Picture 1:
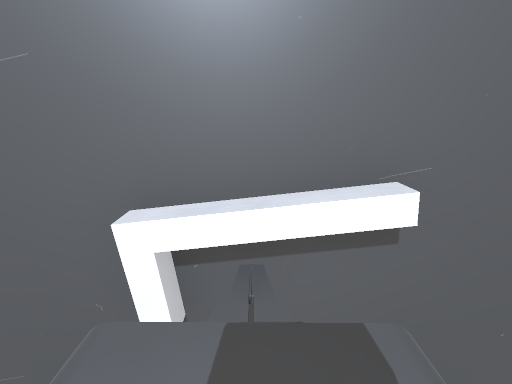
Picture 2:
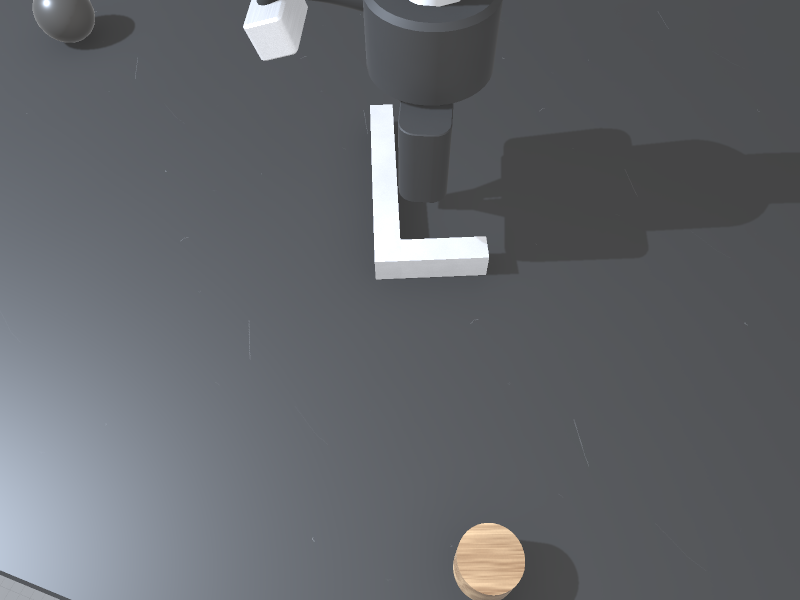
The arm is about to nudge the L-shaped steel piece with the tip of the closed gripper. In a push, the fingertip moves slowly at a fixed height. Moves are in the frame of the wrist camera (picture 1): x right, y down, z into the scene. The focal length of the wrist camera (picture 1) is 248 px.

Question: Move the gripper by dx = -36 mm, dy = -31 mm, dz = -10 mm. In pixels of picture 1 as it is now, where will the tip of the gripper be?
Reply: [182, 214]

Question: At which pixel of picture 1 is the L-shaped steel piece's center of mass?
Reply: [232, 238]

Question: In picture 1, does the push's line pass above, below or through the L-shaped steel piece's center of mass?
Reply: Below it

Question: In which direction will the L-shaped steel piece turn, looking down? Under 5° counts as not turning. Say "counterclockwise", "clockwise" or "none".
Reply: clockwise

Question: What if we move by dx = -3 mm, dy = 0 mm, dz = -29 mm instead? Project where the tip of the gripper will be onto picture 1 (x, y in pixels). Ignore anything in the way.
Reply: [243, 286]
